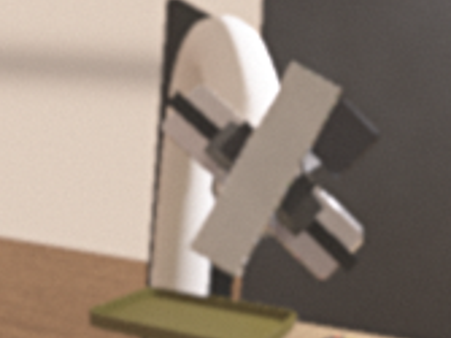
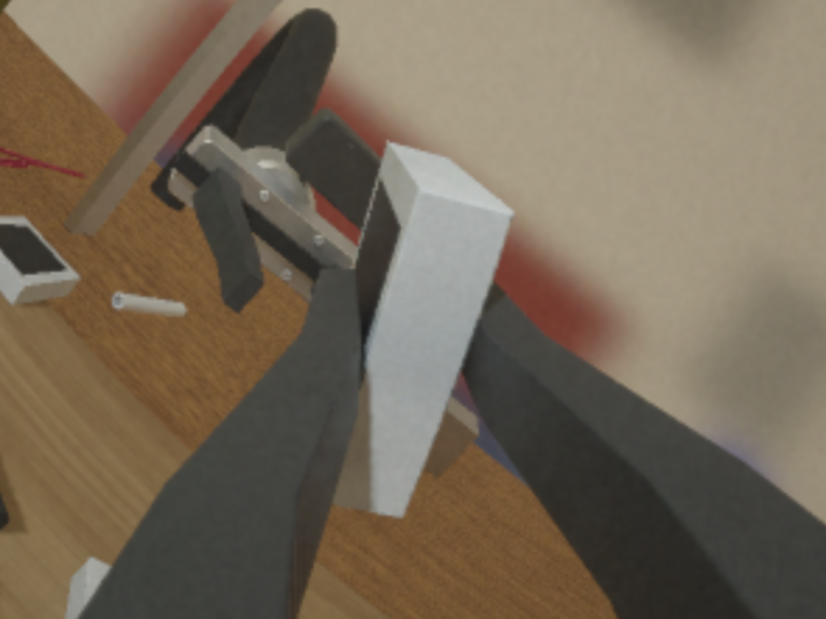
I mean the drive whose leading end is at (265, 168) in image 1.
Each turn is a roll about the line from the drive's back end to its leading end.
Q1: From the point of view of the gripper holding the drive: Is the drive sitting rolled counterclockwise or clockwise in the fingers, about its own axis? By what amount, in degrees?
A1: clockwise, 13 degrees

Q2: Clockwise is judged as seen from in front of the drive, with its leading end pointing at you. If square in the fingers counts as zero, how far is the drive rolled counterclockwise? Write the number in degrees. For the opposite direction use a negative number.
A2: 13

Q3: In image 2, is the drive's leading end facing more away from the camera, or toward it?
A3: away

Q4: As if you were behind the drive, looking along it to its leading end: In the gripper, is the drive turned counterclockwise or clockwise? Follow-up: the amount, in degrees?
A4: clockwise, 13 degrees
